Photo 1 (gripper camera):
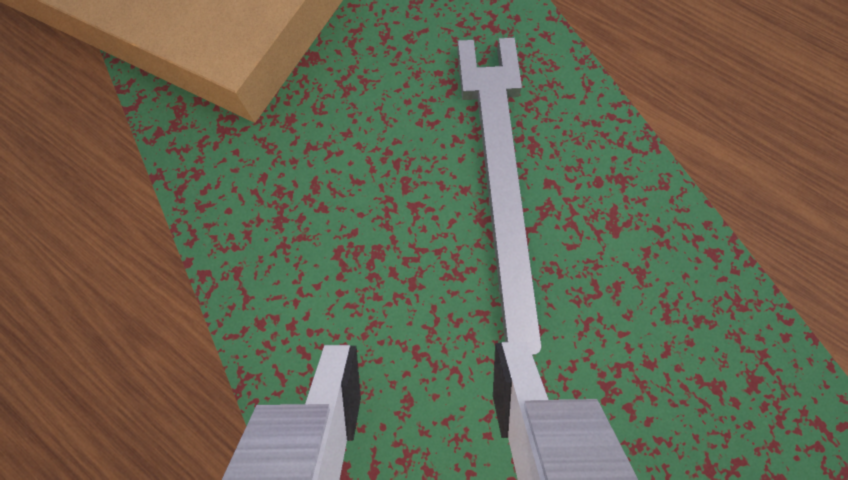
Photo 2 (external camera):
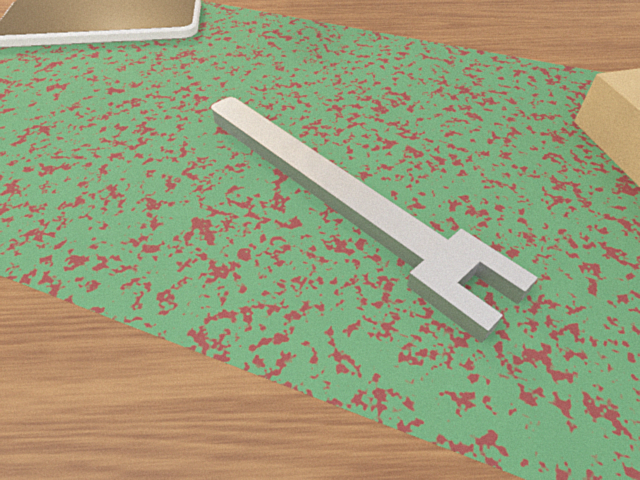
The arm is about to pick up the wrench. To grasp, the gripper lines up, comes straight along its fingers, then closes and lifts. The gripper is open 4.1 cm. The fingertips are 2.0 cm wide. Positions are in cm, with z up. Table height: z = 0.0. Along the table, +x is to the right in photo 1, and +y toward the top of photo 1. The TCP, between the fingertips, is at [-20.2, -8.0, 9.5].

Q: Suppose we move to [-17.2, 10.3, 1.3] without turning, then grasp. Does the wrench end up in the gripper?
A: No.

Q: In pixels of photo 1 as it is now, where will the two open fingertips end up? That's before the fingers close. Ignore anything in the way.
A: [442, 57] and [510, 56]

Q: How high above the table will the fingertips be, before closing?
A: 1.3 cm

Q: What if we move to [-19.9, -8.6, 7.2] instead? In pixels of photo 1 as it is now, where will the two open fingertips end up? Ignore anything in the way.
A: [376, 389] and [494, 387]

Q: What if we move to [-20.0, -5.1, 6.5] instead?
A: [378, 294] and [484, 293]
